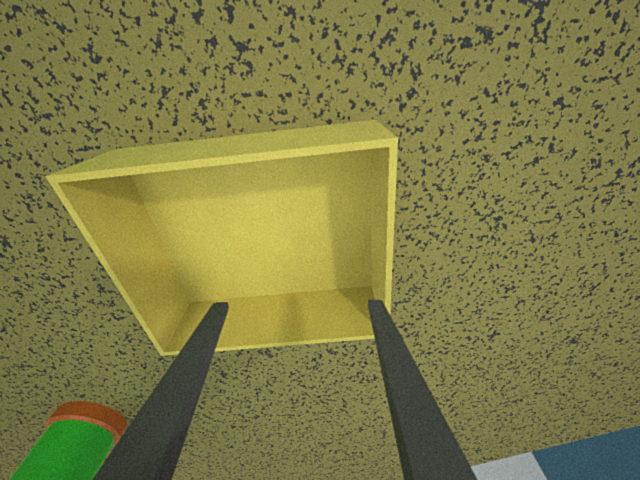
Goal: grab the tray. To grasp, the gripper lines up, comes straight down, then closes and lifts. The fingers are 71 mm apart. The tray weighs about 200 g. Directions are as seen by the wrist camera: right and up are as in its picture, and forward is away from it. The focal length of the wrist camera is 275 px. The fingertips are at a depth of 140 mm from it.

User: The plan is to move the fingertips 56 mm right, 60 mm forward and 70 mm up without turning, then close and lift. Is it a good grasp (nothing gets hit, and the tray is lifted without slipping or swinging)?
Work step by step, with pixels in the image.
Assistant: Open fingertips: (333, 188) and (430, 187)
Their height above the table: 11 mm
Way in: clear.
The fingers overlap it by 48 mm from their tips.
Width at the pads: 4 mm
Once gripped, the pads press on it head-on.
Weight: about 200 g
Center of mass: (261, 241), 94 mm horizontally from the middle of where it's gripped
The pads can hold that.
Answer: Yes

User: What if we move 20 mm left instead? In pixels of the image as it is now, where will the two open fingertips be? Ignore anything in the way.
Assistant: (188, 304) and (328, 302)

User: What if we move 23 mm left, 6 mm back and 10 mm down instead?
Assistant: (177, 327) and (323, 325)

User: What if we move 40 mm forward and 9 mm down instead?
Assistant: (248, 303) and (357, 302)

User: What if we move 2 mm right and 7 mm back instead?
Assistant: (228, 308) and (375, 305)
